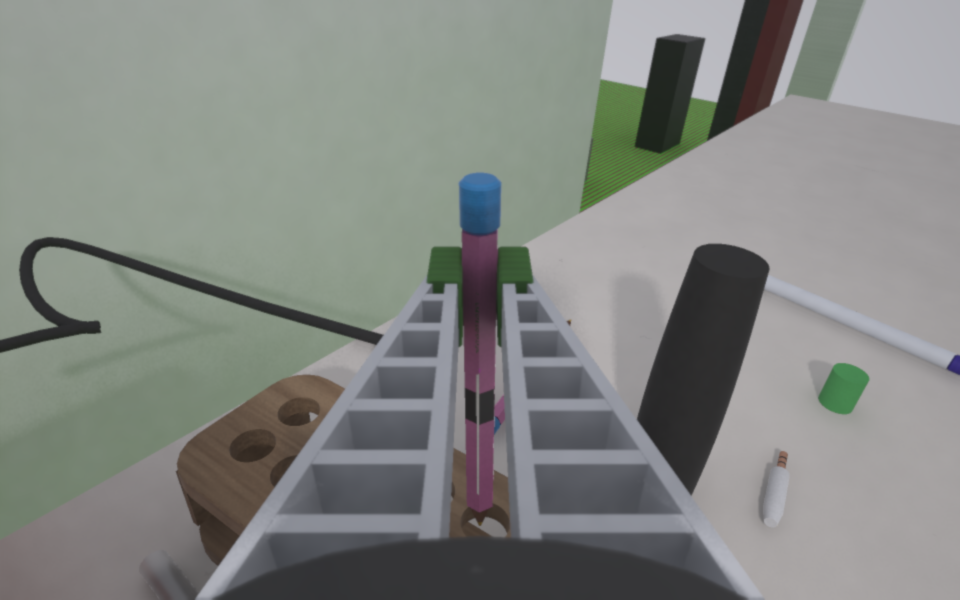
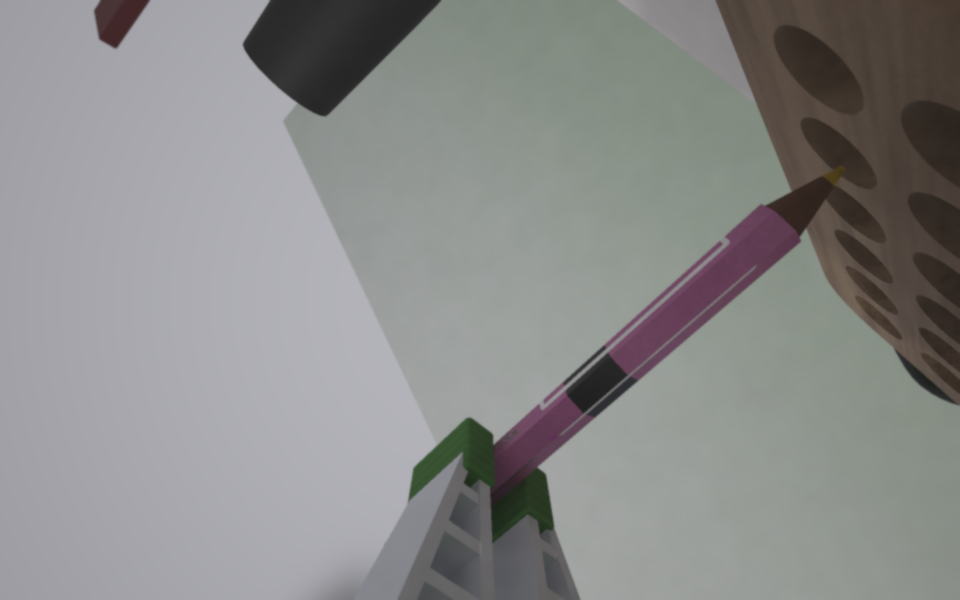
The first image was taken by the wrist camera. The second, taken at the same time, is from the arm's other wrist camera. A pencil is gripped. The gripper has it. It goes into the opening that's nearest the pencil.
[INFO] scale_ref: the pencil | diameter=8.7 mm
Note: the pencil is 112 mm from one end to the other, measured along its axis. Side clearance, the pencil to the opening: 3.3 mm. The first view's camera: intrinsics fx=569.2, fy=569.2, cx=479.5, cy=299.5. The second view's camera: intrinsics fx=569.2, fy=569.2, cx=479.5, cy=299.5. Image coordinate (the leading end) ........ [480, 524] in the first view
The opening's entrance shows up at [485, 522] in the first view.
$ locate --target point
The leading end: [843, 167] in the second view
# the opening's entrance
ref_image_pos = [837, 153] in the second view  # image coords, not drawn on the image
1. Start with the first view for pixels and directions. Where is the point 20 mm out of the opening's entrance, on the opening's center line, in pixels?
[489, 479]

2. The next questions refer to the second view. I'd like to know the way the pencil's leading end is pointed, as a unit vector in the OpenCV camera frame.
[0.67, -0.68, -0.29]

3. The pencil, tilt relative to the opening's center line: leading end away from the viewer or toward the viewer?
Toward

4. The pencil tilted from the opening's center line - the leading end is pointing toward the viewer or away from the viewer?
Toward

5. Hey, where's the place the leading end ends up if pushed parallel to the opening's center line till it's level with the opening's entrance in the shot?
[849, 163]

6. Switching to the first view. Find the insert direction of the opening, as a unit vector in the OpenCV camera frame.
[-0.05, 0.84, 0.54]

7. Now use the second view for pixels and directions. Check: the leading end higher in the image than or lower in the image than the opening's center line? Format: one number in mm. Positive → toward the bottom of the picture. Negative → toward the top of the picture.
+2.3

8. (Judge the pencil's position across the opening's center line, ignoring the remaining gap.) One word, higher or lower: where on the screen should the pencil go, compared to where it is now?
higher

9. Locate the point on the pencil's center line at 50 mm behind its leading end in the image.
[608, 373]

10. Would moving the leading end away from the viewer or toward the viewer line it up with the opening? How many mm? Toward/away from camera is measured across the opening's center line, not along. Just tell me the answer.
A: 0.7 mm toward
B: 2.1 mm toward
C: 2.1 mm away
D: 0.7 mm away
D

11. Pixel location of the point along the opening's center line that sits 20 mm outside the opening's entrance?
[732, 239]

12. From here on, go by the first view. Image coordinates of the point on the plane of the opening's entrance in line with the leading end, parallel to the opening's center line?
[479, 527]

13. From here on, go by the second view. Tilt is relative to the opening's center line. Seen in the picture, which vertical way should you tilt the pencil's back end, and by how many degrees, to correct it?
Up, 2.6°

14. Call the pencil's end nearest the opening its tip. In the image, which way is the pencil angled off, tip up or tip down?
Tip up

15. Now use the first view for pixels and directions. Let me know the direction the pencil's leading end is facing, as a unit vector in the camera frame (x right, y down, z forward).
[0.00, 0.84, 0.54]

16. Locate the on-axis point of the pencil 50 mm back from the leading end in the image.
[480, 404]

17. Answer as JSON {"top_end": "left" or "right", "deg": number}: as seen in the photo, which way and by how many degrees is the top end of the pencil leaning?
{"top_end": "left", "deg": 3.0}

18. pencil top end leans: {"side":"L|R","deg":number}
{"side":"L","deg":3.0}
